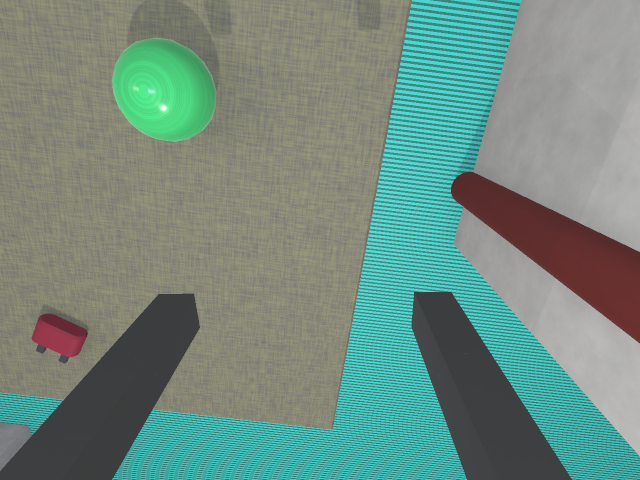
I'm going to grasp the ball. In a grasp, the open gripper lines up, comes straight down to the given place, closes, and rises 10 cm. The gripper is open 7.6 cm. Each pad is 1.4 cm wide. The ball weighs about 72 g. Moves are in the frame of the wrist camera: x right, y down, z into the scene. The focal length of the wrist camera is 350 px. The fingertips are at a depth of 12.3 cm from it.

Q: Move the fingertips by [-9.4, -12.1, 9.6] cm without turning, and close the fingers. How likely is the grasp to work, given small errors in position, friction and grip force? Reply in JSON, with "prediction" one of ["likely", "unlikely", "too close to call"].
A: {"prediction": "likely"}

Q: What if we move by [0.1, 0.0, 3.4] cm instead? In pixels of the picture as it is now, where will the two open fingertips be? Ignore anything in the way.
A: [226, 295] and [395, 294]

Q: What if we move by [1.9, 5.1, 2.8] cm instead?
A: [262, 414] and [439, 415]
